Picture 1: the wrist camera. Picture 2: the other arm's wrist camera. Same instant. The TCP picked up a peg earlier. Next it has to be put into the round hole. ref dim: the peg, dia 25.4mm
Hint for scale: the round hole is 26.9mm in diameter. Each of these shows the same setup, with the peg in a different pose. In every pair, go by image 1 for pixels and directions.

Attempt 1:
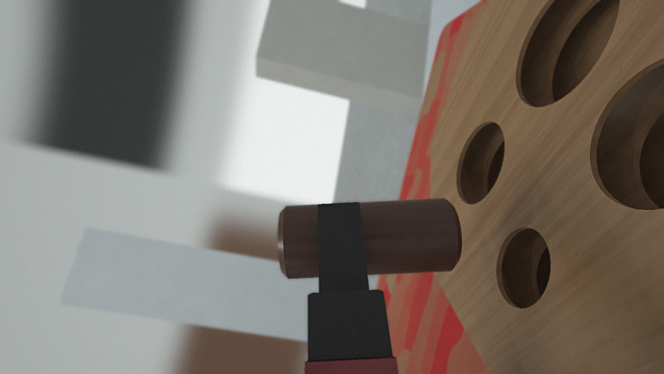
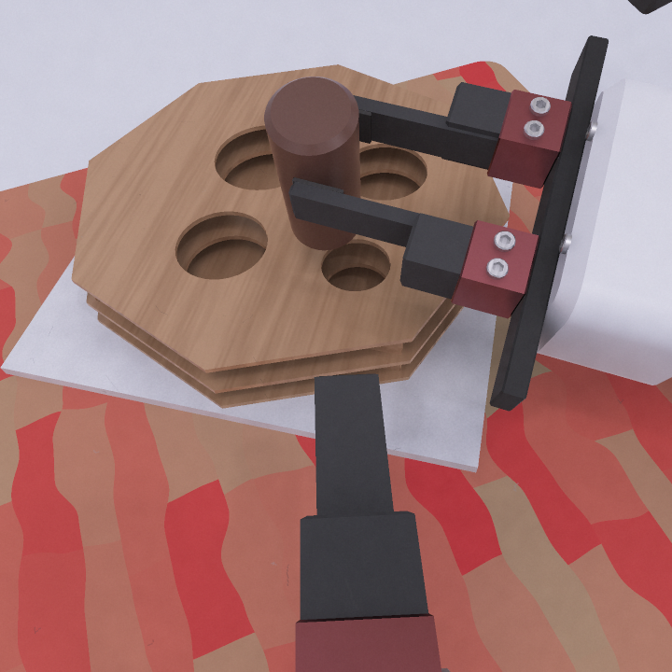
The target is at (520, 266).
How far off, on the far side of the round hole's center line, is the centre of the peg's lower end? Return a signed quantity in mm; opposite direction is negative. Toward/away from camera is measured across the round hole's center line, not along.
7.8
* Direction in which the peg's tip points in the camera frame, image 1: [1.00, -0.05, 0.01]
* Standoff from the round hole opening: 22.5 mm

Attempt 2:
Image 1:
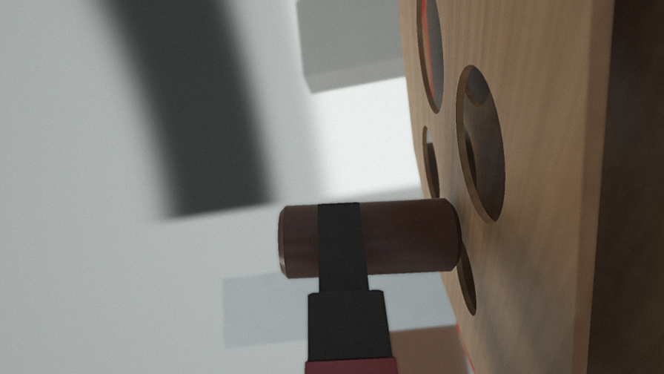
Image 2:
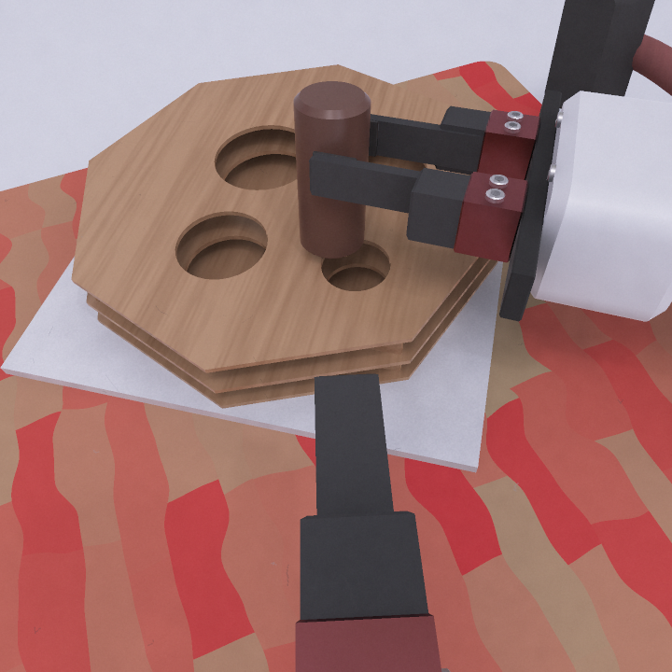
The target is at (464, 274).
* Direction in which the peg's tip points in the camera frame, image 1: [1.00, -0.05, 0.01]
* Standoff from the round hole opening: 1.9 mm

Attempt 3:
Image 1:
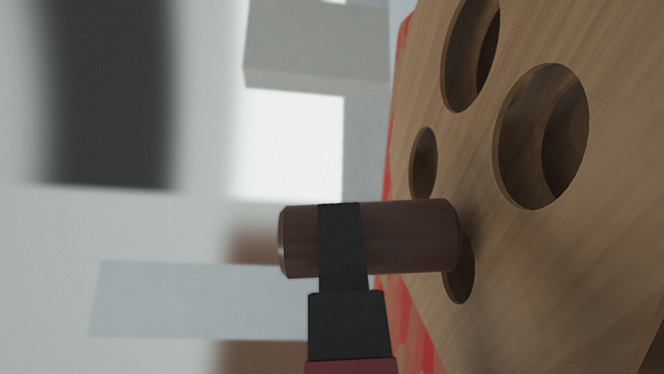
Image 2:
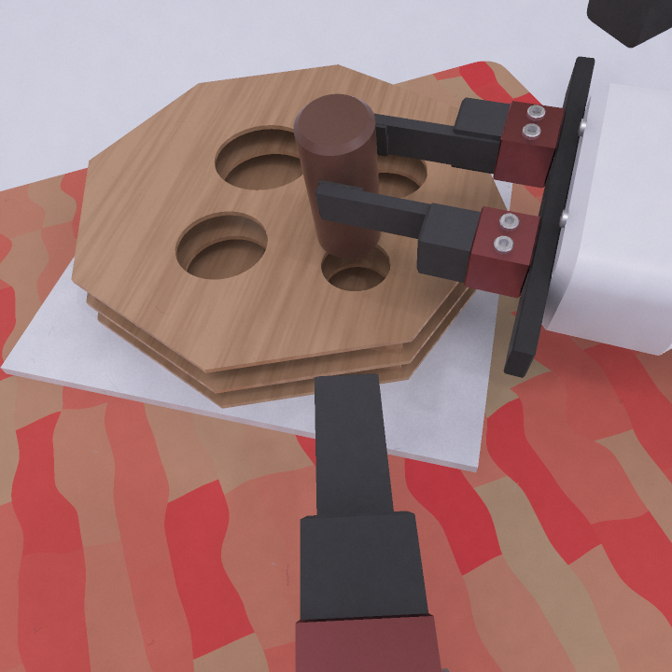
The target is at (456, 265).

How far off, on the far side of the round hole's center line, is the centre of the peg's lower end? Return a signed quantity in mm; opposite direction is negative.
-5.5
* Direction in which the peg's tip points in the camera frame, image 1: [1.00, -0.05, 0.01]
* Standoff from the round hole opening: 4.5 mm

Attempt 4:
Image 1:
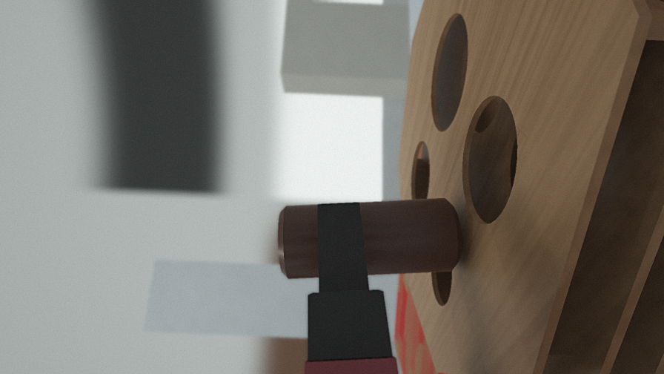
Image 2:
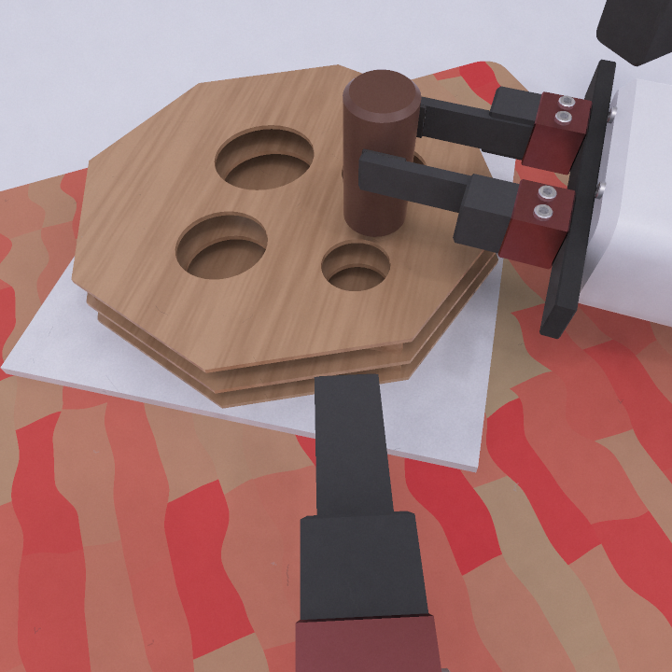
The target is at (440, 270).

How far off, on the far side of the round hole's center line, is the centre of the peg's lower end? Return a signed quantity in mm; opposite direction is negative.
-20.9
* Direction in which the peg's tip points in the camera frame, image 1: [1.00, -0.05, 0.01]
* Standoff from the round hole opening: 2.7 mm
